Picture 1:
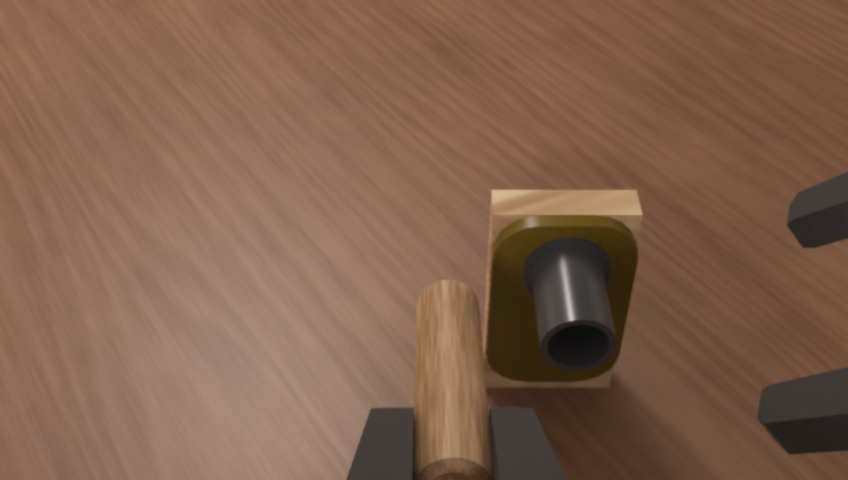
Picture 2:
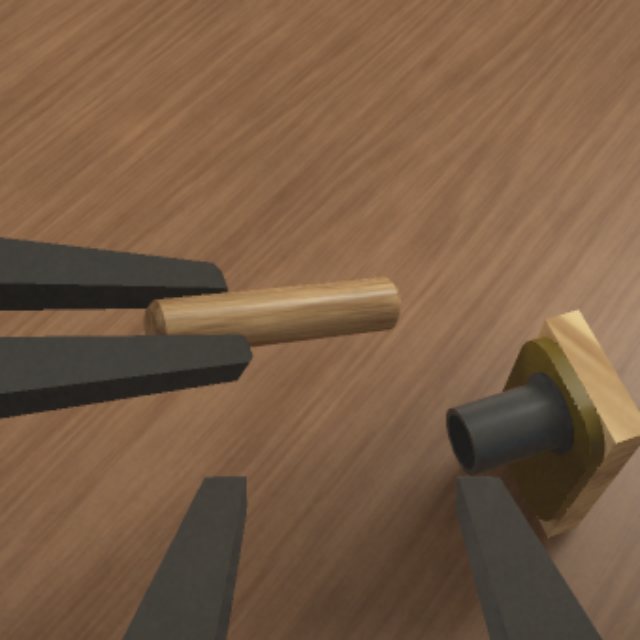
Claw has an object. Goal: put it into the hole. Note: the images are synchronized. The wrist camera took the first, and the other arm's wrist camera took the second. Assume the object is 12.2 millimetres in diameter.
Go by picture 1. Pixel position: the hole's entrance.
x=578, y=345
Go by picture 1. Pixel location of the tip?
x=447, y=303
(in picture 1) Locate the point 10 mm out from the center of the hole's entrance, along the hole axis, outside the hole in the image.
x=583, y=381
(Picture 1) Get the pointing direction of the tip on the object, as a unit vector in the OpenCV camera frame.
[0.01, -0.44, 0.90]
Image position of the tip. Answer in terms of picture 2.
x=391, y=303
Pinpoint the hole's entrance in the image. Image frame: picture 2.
x=461, y=442
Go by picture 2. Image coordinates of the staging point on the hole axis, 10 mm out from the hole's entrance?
x=422, y=454
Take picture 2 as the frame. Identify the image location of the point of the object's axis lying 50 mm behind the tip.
x=182, y=326
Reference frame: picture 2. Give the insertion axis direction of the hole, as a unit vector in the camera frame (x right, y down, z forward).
[0.94, -0.27, 0.22]
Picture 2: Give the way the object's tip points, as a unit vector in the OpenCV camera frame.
[0.89, -0.10, 0.44]
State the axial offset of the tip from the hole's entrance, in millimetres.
8.6 mm
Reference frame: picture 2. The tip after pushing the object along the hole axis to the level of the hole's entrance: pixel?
x=425, y=293
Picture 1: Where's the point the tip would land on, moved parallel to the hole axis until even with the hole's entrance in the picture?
x=447, y=273
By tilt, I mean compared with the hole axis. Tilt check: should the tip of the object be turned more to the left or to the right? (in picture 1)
right
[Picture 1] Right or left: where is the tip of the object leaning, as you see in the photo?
left
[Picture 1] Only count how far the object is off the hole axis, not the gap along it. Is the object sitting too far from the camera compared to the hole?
No
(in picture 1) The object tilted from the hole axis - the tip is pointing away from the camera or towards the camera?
away
